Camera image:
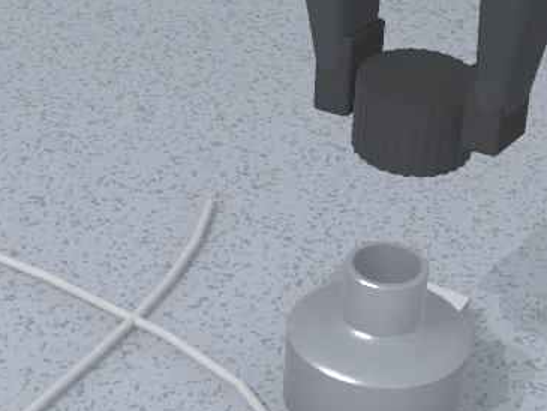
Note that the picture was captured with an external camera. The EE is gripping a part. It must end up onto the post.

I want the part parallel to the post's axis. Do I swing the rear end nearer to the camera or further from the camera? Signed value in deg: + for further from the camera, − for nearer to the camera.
+1
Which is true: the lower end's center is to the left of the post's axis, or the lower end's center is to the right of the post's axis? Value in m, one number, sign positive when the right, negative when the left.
+0.0026
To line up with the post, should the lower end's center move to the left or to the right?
left
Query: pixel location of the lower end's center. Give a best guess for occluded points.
(411, 145)
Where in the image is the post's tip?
(387, 263)
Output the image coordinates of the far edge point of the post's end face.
(389, 241)
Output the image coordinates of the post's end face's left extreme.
(346, 259)
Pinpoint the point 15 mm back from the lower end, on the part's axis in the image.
(418, 89)
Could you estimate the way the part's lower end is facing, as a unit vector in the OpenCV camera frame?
[-0.07, 0.76, 0.65]
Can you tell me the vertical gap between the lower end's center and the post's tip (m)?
0.0352 m
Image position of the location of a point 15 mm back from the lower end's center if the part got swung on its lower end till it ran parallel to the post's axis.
(418, 89)
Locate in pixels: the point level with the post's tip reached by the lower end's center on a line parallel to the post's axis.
(397, 266)
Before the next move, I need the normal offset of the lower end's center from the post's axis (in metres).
0.0026 m
